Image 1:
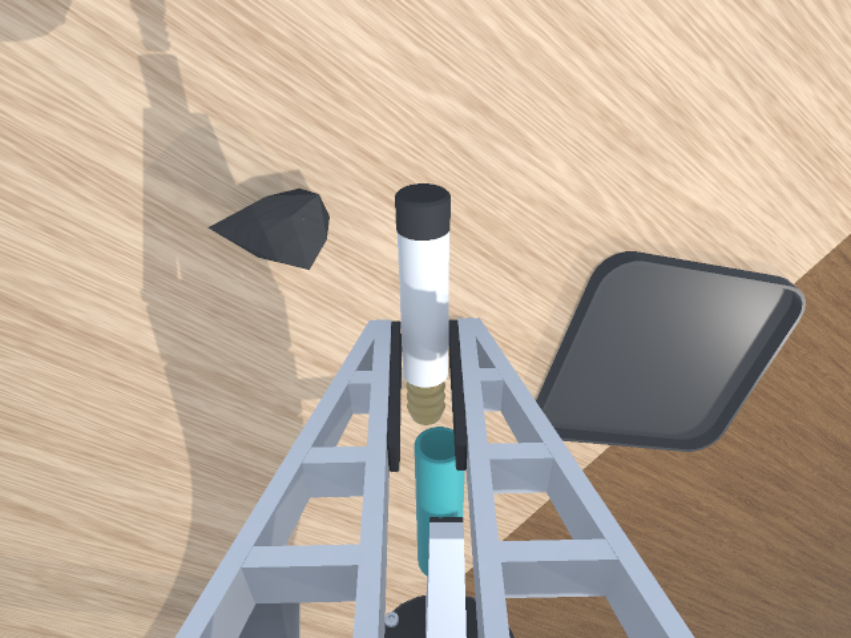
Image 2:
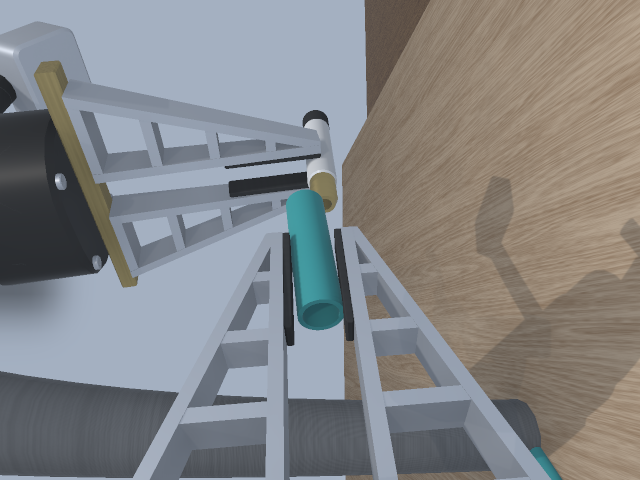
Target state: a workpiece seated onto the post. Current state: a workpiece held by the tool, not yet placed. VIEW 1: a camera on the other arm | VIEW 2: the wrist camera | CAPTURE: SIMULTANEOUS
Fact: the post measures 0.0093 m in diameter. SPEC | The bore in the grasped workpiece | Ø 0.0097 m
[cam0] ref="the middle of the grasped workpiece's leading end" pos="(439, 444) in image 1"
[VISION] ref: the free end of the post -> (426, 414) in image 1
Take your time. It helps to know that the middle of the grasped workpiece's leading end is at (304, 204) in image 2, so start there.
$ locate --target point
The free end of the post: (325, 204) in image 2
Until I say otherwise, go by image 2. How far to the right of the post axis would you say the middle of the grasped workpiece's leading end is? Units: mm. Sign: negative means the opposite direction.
-7
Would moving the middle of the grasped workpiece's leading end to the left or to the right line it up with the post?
Right
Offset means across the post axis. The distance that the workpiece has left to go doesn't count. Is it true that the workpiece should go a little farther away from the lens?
Yes
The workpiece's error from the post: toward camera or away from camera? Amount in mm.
Toward camera, 3 mm.
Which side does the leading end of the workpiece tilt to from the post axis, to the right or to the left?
Left
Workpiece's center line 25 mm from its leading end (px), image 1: (439, 510)
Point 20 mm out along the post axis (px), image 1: (427, 472)
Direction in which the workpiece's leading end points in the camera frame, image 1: [-0.01, -0.80, -0.60]
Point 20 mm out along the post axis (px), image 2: (329, 244)
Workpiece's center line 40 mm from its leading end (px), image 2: (318, 295)
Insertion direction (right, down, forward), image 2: [-0.06, -0.67, 0.74]
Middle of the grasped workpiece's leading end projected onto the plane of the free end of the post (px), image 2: (304, 198)
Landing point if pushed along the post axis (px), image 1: (439, 434)
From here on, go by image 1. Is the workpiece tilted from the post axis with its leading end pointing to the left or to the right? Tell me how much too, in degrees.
0°
